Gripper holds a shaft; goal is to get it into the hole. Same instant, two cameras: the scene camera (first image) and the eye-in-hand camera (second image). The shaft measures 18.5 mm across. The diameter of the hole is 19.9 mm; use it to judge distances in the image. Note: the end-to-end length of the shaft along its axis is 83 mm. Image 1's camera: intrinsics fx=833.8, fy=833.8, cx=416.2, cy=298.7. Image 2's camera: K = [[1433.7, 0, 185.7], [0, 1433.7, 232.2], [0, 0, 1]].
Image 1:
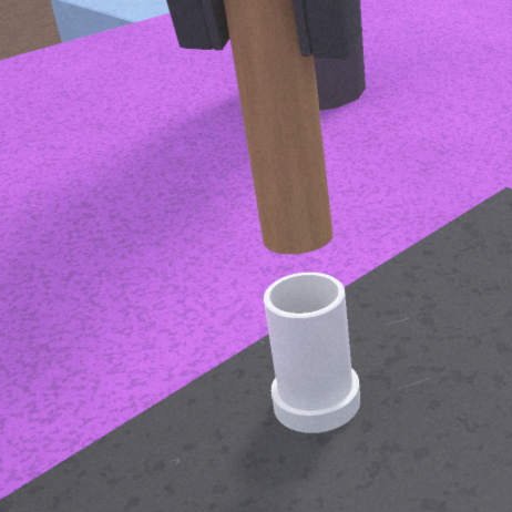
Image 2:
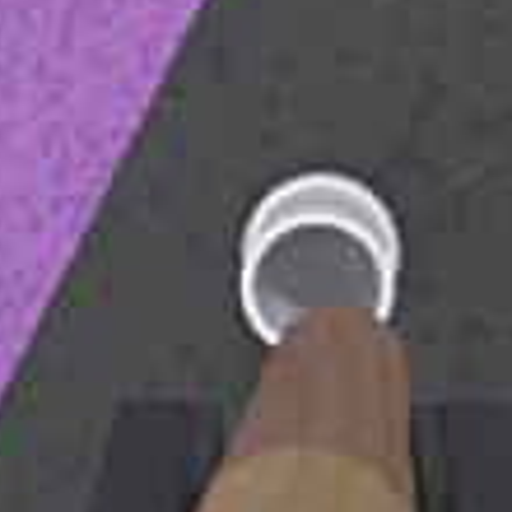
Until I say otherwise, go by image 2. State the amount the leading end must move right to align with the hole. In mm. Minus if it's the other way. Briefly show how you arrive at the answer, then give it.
Leading end at [338, 369], hole at [316, 286]
Gap along the axis ≈ 23.3 mm
Pushed straight in, it lands at [339, 335]
Its miss has a component of 22.9 px right
Scale that way ≈ 6.53 px/mm
Offset = 22.9 / 6.53 = 3.5 mm
Answer: -3.5

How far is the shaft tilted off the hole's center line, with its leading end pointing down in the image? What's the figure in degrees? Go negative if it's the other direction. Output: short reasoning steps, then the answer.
Leading end at [338, 369]
50 mm back along its center line: [321, 458]
If it were straight, that would be at [337, 477]
The difference has a component of 18.7 px up in the image
At about 9.36 px/mm, that's 18.7 / 9.36 = 2.0 mm
Its rear end leans asin(2.0 / 50) = 2° that way, so its leading end points down in the image
Answer: 2

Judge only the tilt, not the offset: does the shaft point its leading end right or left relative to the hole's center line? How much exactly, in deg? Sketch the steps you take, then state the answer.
Leading end at [338, 369]
50 mm back along its center line: [321, 458]
If it were straight, that would be at [337, 477]
The difference has a component of 15.5 px left
At about 9.7 px/mm, that's 15.5 / 9.7 = 1.6 mm
Its rear end leans asin(1.6 / 50) = 2° that way, so its leading end points right
Answer: 2° right

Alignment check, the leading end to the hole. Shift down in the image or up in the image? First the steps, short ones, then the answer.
Leading end at [338, 369], hole at [316, 286]
Gap along the axis ≈ 23.3 mm
Pushed straight in, it lands at [339, 335]
Its miss has a component of 48.5 px down in the image
Scale that way ≈ 6.4 px/mm
Offset = 48.5 / 6.4 = 7.6 mm
Answer: Up
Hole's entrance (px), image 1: [304, 293]
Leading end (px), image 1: [298, 237]
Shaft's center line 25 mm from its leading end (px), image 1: [286, 148]
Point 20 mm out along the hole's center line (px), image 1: [296, 233]
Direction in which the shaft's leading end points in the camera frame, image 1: [0.05, 0.85, 0.53]
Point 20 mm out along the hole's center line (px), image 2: [314, 310]
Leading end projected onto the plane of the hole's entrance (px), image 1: [306, 309]
